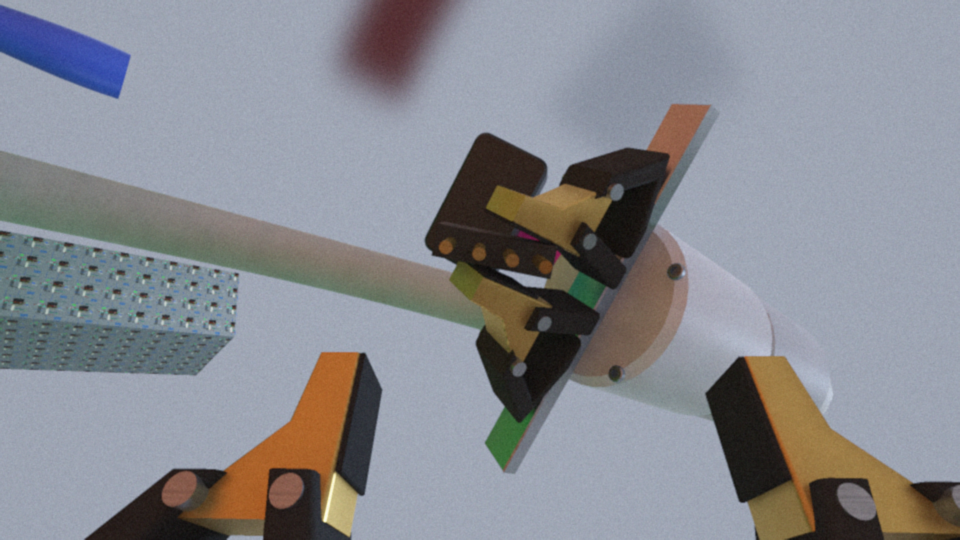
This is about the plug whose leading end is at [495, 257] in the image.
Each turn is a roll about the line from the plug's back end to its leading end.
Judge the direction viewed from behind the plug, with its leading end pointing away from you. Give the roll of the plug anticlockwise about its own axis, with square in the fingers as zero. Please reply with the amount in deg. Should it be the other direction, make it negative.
-16

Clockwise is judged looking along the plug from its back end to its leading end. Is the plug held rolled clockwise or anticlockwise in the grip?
clockwise

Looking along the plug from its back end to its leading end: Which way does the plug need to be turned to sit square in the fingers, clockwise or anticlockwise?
anticlockwise

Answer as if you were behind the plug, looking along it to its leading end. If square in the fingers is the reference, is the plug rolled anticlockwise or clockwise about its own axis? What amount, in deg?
16° clockwise
